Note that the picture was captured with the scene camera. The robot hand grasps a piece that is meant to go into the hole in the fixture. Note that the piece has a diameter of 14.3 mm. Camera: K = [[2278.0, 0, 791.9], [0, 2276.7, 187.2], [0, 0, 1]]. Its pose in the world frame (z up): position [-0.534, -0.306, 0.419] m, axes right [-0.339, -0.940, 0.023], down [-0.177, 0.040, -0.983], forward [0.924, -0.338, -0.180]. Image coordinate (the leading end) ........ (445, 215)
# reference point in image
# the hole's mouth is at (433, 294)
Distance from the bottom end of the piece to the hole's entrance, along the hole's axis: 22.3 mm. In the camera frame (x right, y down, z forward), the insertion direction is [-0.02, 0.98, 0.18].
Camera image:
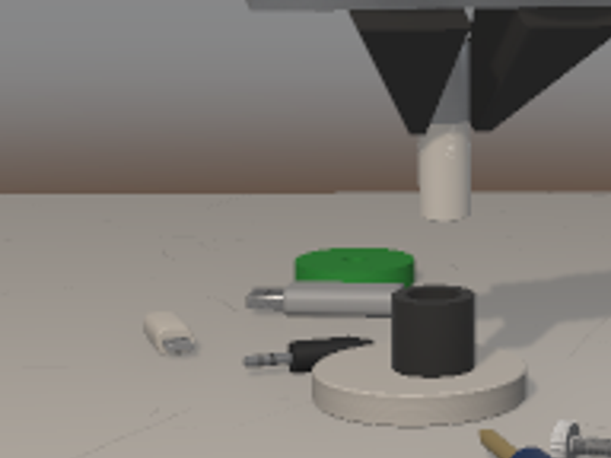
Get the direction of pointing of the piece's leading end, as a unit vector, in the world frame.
[0.04, -0.02, -1.00]
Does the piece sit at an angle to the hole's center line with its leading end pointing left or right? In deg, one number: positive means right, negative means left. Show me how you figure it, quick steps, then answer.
Leading end at (445, 215)
30 mm back along its center line: (443, 111)
If it were straight, that would be at (445, 110)
The difference has a component of 1.2 px left
At about 3.63 px/mm, that's 1.2 / 3.63 = 0.3 mm
Its rear end leans asin(0.3 / 30) = 1° that way, so its leading end points right
Answer: 1
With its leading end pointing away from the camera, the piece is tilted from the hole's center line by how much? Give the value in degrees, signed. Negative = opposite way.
2
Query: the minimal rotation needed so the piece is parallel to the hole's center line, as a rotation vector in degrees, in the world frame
[1, 2, 0]
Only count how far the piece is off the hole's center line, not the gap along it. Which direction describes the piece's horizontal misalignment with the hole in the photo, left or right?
Right
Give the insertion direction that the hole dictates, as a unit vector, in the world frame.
[0.00, 0.00, -1.00]
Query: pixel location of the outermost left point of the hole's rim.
(404, 294)
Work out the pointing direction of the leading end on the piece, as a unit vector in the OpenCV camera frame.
[-0.02, 0.98, 0.22]
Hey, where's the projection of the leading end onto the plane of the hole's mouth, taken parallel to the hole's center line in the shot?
(445, 292)
